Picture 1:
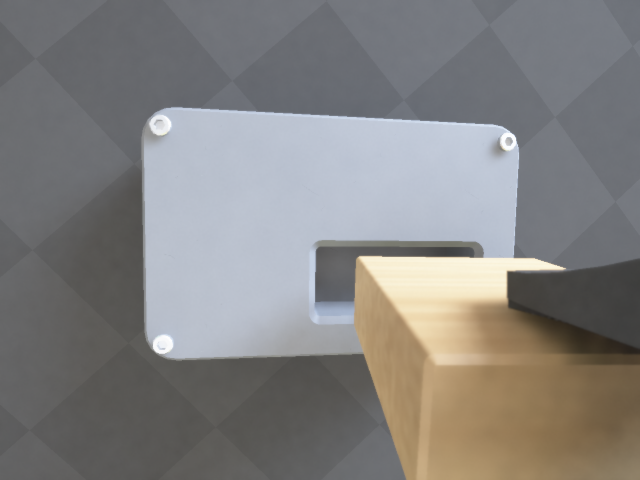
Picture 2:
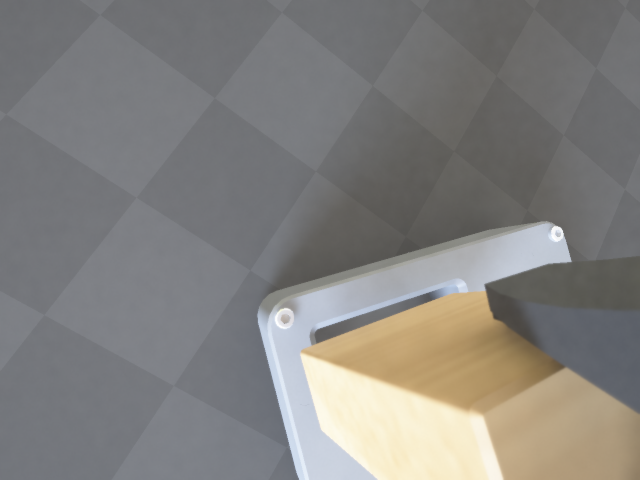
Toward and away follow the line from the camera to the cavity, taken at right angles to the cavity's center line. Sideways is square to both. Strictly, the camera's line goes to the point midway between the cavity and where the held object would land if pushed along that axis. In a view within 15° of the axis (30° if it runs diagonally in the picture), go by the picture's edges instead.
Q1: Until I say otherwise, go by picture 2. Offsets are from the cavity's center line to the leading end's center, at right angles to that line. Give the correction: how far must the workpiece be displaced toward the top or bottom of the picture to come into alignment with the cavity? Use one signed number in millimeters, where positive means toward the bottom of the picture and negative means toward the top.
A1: -4.8 mm
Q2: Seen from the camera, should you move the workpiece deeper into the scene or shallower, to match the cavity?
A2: Deeper
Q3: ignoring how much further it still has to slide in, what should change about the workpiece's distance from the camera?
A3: make it farther
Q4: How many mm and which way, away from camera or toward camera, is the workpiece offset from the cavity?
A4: 7.4 mm toward the camera.
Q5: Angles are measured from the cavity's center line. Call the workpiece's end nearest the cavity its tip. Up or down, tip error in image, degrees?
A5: Down 7°
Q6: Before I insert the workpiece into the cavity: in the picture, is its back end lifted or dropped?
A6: Lifted
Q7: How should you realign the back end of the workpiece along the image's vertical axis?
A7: Tilt it down
